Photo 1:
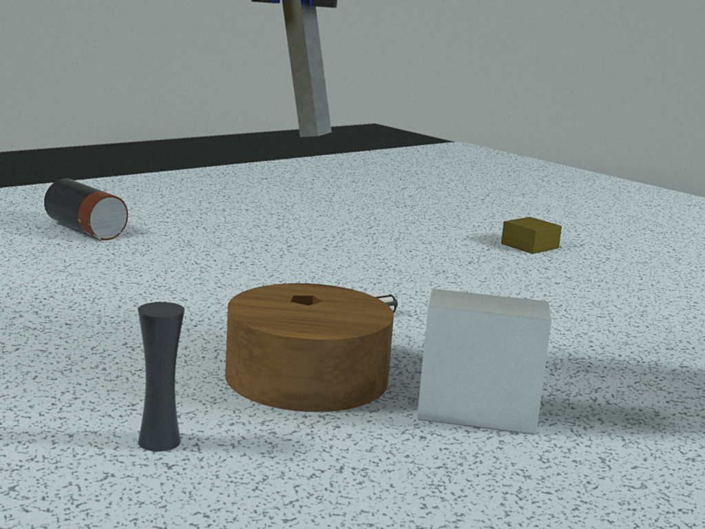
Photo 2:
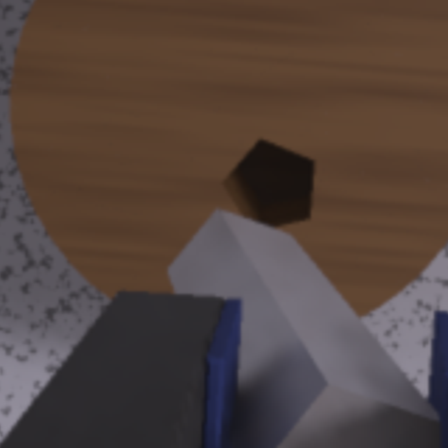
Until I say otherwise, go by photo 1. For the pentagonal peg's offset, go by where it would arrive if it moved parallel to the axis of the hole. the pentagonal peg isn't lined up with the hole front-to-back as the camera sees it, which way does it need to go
back, away from the camera

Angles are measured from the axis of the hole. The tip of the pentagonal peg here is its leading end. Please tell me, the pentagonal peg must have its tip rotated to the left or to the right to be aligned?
To the left.

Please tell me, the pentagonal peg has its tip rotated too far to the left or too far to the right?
Too far to the right.
